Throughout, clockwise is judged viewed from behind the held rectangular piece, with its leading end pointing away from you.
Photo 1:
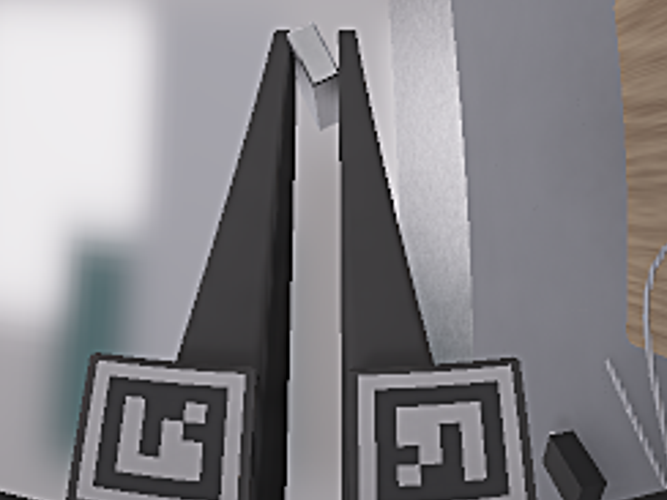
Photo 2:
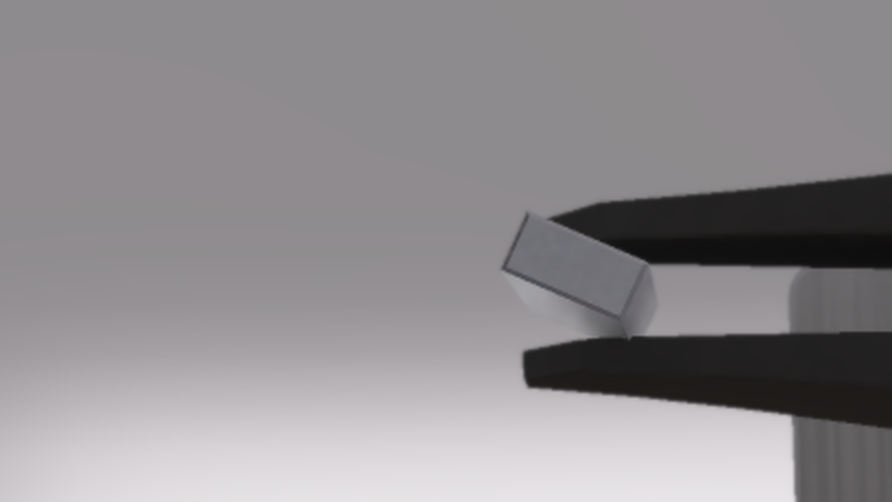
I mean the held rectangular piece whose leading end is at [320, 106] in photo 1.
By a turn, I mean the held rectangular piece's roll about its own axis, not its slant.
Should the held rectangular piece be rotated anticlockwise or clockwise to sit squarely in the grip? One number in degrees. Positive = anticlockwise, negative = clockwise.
-26

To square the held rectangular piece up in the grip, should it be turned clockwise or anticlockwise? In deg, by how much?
Clockwise, 26°
